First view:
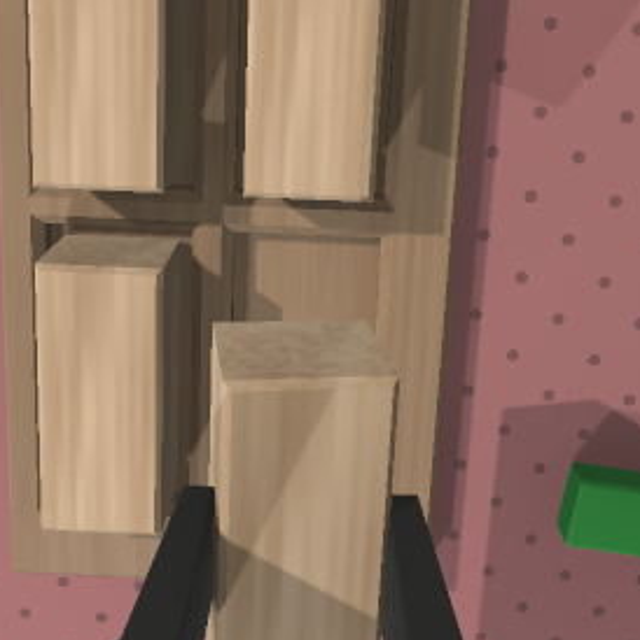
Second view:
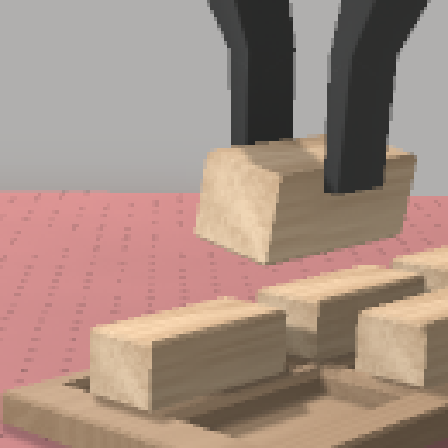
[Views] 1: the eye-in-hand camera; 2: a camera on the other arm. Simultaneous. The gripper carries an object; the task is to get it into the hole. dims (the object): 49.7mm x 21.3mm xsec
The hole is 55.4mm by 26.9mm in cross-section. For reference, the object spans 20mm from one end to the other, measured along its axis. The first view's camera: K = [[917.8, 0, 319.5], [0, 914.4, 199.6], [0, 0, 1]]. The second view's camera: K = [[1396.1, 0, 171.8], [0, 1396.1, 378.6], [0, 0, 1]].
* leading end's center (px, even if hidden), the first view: (282,479)
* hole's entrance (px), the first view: (301,380)
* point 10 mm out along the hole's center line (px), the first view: (299,403)
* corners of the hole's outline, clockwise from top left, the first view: (232,234), (382,240), (364,516), (225,510)
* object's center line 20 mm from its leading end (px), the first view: (304,565)
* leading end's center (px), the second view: (300,237)
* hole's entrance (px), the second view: (295,402)
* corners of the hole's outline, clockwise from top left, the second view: (173,414), (322,369), (409,391), (262,442)
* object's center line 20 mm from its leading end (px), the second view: (316,153)
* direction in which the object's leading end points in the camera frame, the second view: [-0.14, 0.90, 0.41]
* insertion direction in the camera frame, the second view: [-0.01, 0.96, 0.28]
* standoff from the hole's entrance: 39.1 mm
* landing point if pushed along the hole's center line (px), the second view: (294,399)
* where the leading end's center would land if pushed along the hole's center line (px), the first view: (291,370)
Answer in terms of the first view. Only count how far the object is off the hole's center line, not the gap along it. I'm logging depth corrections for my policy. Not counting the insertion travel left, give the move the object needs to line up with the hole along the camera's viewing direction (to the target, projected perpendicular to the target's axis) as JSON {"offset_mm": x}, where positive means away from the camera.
{"offset_mm": 1.8}
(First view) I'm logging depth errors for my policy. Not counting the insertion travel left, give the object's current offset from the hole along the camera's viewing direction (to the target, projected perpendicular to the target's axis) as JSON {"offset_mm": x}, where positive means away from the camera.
{"offset_mm": -1.8}
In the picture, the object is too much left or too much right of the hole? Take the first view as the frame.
Too much left
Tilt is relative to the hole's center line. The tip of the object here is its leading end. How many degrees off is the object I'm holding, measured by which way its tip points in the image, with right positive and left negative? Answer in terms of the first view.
-10°
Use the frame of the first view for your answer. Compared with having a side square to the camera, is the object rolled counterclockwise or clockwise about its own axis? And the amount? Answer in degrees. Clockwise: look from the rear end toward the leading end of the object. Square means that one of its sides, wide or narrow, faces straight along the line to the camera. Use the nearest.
clockwise, 15°
